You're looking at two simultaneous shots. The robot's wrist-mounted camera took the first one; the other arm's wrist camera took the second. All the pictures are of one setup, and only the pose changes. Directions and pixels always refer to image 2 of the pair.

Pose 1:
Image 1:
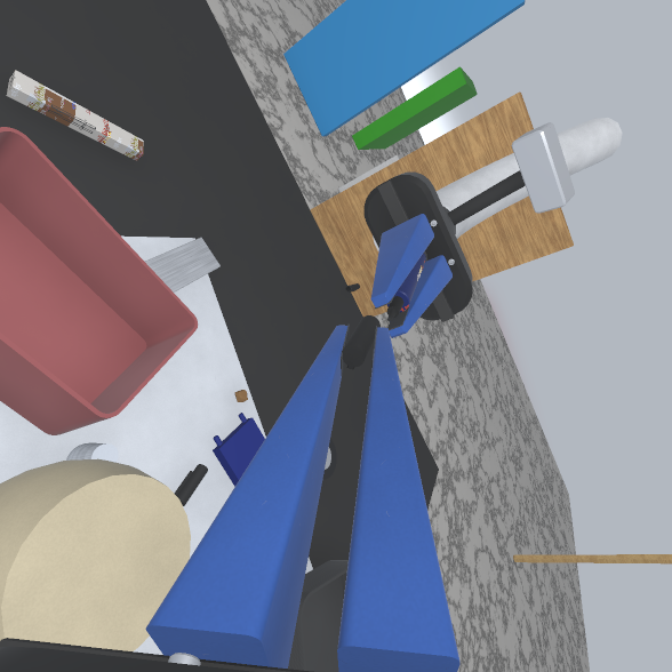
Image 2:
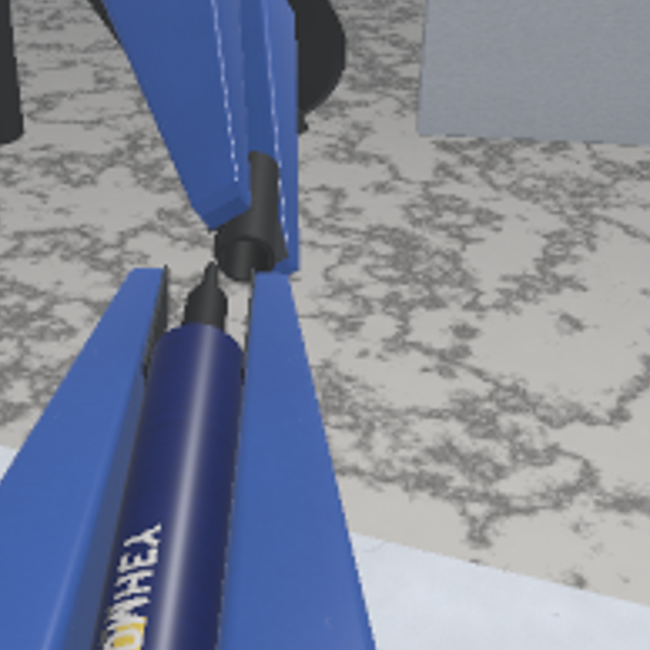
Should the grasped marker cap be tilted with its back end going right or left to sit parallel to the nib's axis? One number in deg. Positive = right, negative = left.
0
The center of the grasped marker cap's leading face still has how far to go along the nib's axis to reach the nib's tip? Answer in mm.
11.2 mm

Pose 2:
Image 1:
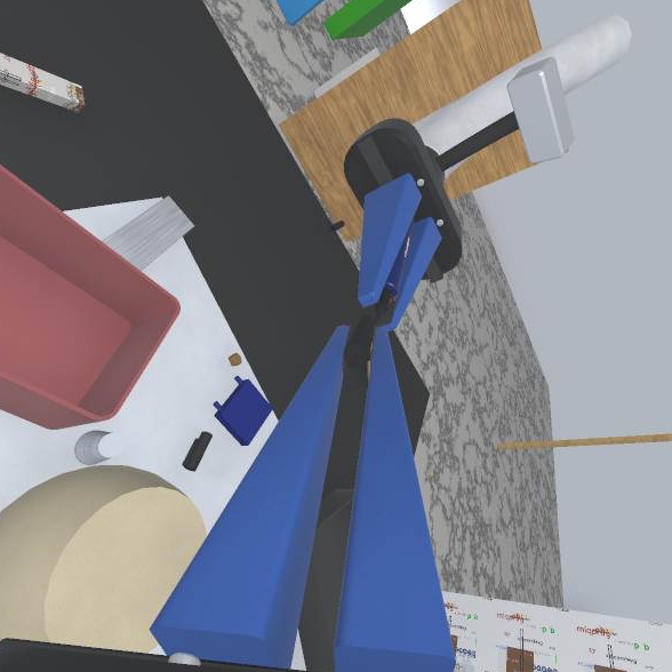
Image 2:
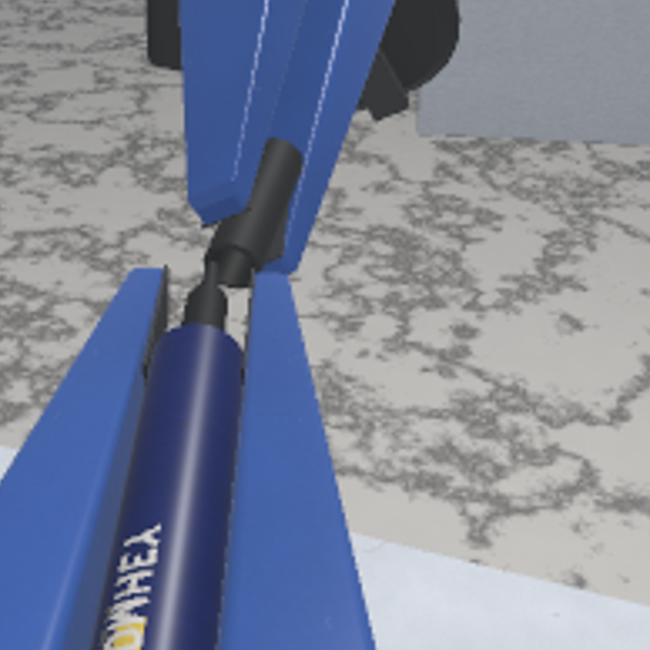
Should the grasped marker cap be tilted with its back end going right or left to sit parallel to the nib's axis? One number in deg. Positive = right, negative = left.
-11
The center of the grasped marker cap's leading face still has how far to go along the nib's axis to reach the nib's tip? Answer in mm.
5.3 mm

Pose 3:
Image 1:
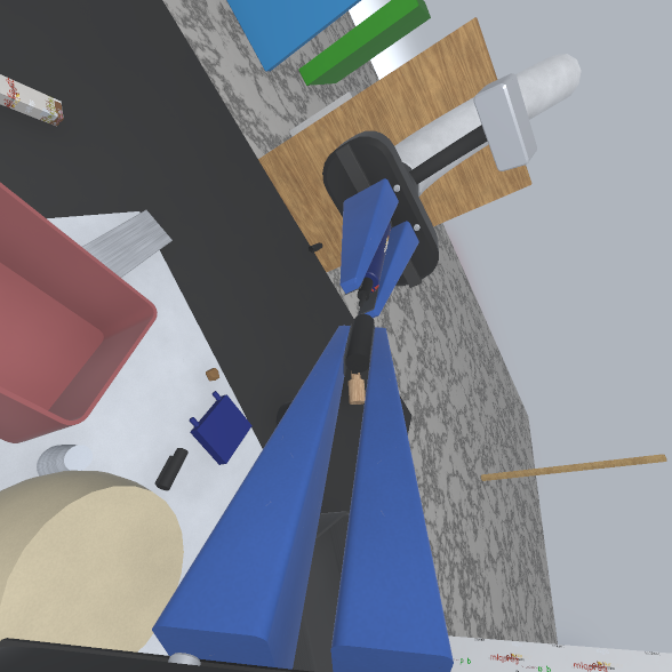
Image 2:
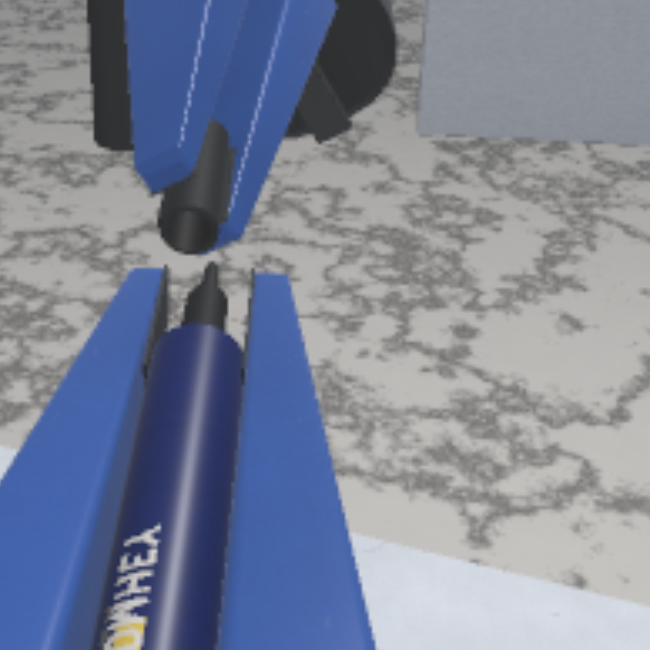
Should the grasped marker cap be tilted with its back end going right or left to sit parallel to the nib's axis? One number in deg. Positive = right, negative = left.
+1
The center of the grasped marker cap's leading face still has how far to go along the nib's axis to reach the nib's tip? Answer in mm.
9.5 mm

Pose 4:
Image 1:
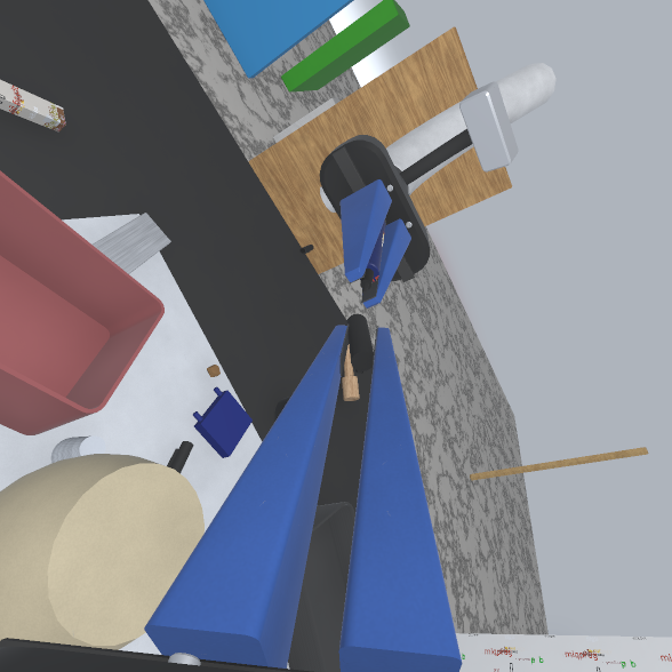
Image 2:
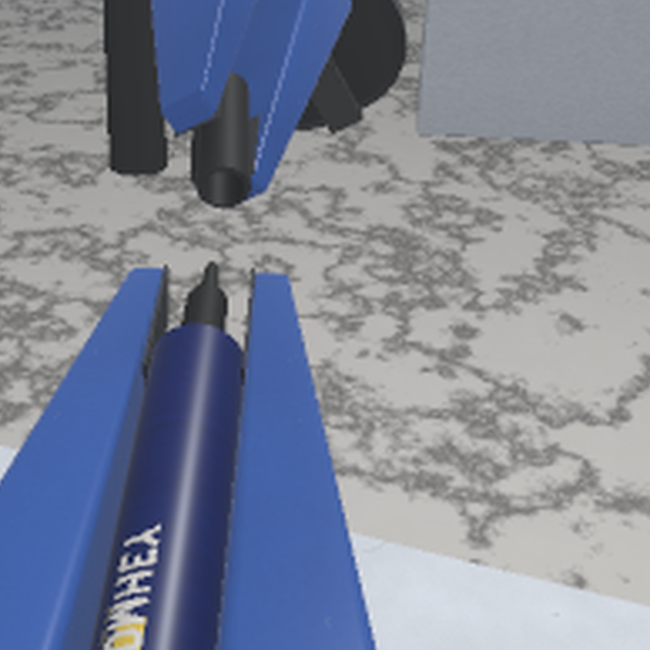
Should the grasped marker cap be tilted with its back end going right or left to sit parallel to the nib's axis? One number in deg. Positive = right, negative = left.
+5
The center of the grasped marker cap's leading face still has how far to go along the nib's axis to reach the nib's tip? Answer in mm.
28.7 mm
